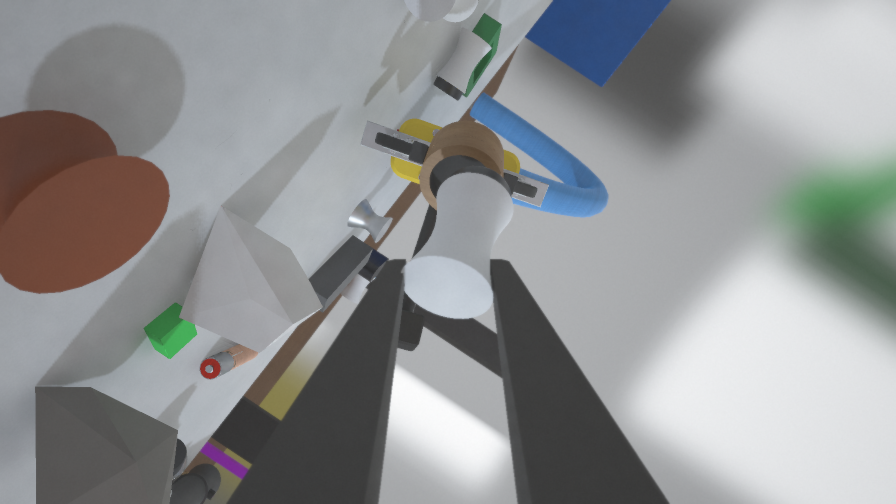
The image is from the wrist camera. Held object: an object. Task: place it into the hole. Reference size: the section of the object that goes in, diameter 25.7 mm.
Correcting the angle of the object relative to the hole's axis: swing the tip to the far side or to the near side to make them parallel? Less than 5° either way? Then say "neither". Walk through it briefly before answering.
If it were straight, the object would be seen about 32° from end-on
It's seen about 39° from end-on
Its rear end leans 39 - 32 = 7° to the far side, so its tip points to the near side
=> Far side

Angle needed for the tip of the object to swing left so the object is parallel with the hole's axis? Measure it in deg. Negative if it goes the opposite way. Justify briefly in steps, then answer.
Tip at [478, 192]
30 mm back along its center line: [460, 247]
If it were straight, that would be at [472, 241]
The difference has a component of 11.0 px left
At about 3.03 px/mm, that's 11.0 / 3.03 = 3.6 mm
Its rear end leans asin(3.6 / 30) = 7° that way, so its tip points right
=> 7

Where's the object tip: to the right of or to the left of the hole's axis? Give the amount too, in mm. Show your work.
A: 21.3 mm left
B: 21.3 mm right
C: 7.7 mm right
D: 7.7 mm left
Tip at [478, 192], hole at [460, 184]
Gap along the axis ≈ 13.1 mm
Pushed straight in, it lands at [480, 175]
Its miss has a component of 18.6 px right
Scale that way ≈ 2.42 px/mm
Offset = 18.6 / 2.42 = 7.7 mm
=> C

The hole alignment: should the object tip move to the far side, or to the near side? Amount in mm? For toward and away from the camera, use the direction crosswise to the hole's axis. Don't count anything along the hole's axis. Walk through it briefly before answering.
Tip at [478, 192], hole at [460, 184]
Gap along the axis ≈ 13.1 mm
Pushed straight in, it lands at [480, 175]
Its miss has a component of 11.5 px to the near side
Scale that way ≈ 2.12 px/mm
Offset = 11.5 / 2.12 = 5.4 mm
=> Far side, 5.4 mm
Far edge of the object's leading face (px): [474, 216]
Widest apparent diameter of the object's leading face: 64 px
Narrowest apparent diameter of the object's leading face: 50 px
